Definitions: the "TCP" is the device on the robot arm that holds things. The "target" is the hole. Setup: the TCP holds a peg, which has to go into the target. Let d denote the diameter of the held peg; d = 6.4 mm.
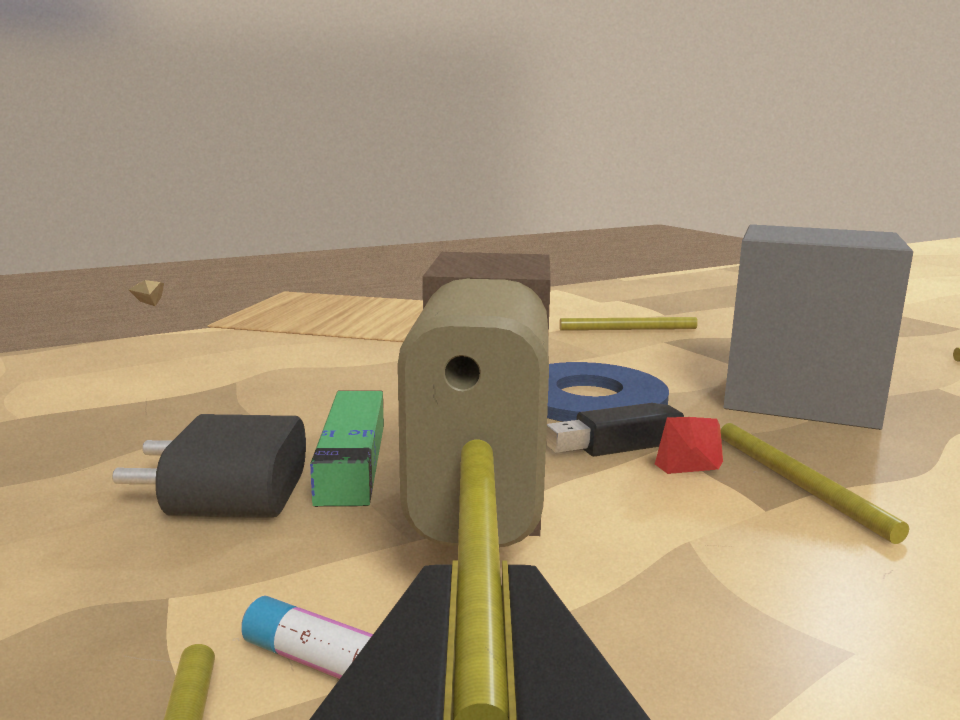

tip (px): (477, 454)
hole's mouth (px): (462, 373)
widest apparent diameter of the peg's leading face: 32 px
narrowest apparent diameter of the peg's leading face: 29 px
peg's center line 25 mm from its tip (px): (478, 517)
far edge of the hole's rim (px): (458, 389)
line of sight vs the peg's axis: 25°
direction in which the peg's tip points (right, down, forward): [-0.01, -0.31, 0.95]
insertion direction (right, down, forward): [0.08, -0.29, 0.95]
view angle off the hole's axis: 19°
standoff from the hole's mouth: 1.7 mm
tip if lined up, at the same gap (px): (461, 376)
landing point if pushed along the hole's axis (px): (477, 450)
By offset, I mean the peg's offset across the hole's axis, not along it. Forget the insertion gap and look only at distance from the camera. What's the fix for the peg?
Move it toward the camera.
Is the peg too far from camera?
Yes
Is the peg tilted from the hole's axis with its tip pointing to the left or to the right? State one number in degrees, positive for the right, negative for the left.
-5
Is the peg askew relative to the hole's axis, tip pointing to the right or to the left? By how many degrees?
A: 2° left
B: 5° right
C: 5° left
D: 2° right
C
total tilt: 5°
